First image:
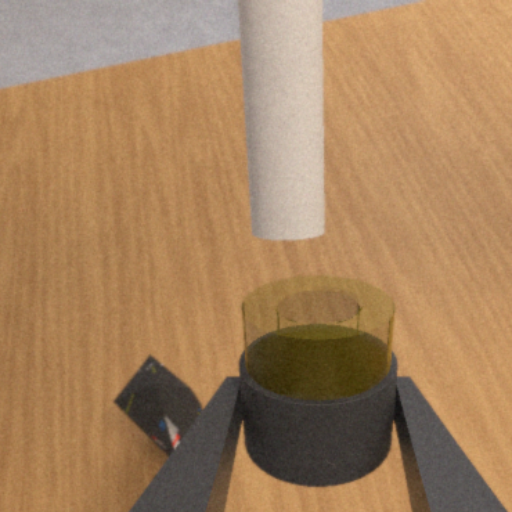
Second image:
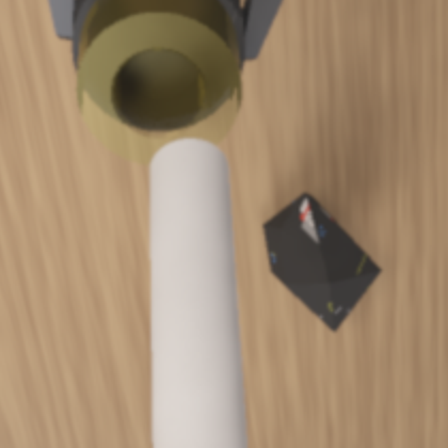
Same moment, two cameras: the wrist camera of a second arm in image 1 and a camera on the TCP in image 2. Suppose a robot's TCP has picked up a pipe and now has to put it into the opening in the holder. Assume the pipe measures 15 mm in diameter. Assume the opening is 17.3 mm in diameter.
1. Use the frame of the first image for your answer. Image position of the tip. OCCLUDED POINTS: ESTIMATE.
(288, 232)
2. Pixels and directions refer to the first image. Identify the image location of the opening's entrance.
(318, 303)
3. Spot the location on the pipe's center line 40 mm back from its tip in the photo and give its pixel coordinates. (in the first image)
(280, 9)
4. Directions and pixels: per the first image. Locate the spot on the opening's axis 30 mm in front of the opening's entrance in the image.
(318, 153)
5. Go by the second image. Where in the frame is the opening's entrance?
(159, 95)
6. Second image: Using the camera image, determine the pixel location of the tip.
(189, 170)
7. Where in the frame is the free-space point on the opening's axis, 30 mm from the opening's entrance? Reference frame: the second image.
(160, 200)
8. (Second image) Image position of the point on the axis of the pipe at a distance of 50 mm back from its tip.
(198, 393)
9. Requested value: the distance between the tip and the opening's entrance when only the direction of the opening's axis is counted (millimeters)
13.3 mm
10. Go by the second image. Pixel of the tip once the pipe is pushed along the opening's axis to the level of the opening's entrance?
(187, 127)
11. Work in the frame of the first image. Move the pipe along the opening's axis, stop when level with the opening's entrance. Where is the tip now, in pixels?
(289, 291)
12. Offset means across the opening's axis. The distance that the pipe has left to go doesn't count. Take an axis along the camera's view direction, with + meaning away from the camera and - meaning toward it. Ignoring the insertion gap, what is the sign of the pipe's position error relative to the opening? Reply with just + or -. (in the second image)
+
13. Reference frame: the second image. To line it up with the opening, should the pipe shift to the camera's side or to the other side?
the camera's side
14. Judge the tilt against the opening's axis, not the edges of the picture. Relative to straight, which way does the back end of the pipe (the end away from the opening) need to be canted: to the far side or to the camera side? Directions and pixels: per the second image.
Camera side
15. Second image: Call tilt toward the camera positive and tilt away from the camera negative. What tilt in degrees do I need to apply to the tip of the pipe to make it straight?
-6°
